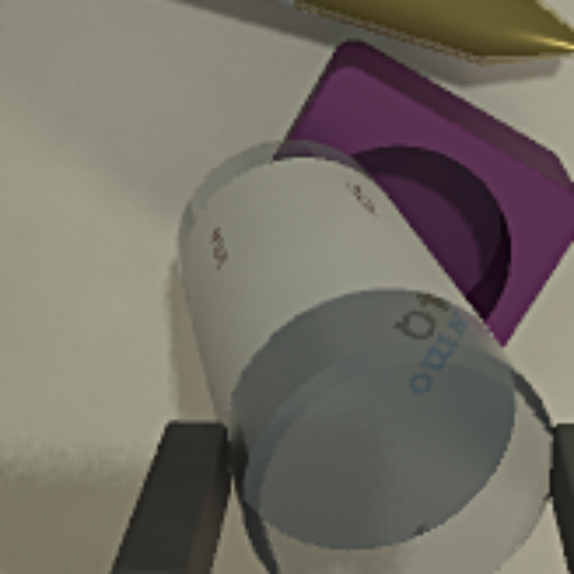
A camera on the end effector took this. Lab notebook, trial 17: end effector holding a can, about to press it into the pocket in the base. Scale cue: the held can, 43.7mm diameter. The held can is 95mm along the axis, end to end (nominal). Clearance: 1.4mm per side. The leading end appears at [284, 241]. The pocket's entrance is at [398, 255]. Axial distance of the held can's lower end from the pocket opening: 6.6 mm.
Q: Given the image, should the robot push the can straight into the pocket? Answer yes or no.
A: No. Swing the can's rear end 15° to the left and 2° toward the viewer, pivoting on its leading end. Move the can 23 mm to the right and 2 mm away from the viewer. Then push it straight in.
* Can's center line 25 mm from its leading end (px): [307, 290]
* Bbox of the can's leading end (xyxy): [186, 146, 379, 331]
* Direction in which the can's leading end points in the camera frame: [-0.26, -0.33, 0.91]
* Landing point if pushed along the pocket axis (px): [287, 232]
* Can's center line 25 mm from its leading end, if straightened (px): [273, 282]
